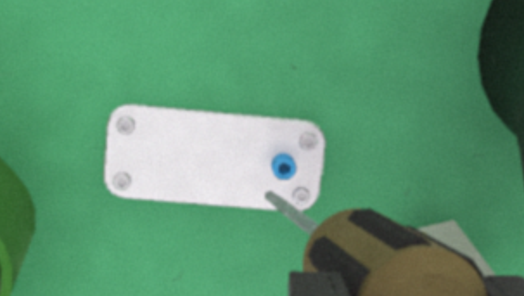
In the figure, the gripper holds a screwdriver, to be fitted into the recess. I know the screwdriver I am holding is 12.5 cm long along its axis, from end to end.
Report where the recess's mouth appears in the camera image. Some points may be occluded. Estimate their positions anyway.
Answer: [284, 169]
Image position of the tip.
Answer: [269, 195]
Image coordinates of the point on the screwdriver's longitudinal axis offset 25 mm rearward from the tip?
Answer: [289, 210]
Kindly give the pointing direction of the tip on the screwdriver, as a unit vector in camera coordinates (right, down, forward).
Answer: [-0.19, -0.16, 0.97]
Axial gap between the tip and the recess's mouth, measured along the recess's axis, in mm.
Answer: 29.6 mm
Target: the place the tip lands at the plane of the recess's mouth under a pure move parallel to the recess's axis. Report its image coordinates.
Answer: [261, 163]
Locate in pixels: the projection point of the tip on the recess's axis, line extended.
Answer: [295, 201]
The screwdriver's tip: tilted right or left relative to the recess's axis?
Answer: Left
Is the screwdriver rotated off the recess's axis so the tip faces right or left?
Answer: Left
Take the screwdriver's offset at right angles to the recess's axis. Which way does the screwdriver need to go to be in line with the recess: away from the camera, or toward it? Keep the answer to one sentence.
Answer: It needs to go away from the camera.
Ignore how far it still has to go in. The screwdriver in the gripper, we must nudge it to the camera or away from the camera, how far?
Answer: Away from the camera, 3.5 mm.
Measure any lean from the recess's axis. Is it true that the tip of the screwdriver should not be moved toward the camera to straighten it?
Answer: No
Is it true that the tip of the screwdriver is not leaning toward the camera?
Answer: Yes
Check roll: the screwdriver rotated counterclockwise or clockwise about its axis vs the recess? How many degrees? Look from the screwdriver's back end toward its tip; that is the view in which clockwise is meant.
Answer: Can't tell exactly from this view: probably between 3 degrees clockwise and 37 degrees counterclockwise. I'd look again from closer, or from another side.
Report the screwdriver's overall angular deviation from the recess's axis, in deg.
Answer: 11
